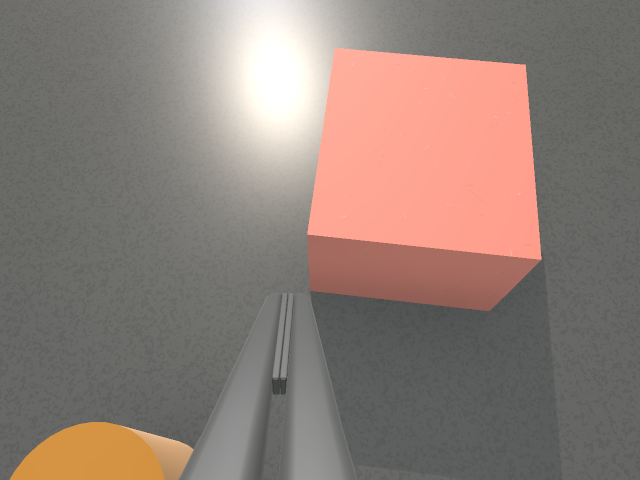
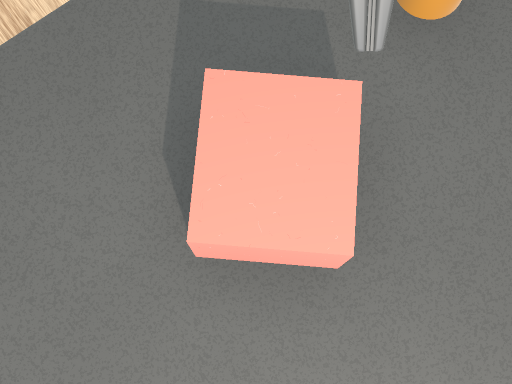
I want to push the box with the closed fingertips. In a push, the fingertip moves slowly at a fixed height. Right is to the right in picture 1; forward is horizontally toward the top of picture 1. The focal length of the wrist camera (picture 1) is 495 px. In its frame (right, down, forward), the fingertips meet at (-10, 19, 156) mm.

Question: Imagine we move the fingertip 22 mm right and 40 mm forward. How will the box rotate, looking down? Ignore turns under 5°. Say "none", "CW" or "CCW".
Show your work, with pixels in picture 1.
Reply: The push goes from (288, 299) to (355, 191).
In picture 1, it goes mostly up.
The center of mass is at (413, 182). Projected to the push's height, it's at (422, 155).
The push's line passes left of the center of mass.
Pushing up, left of the center of mass, turns it clockwise.
Answer: CW

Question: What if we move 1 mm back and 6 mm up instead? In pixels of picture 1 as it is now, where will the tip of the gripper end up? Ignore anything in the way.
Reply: (286, 296)
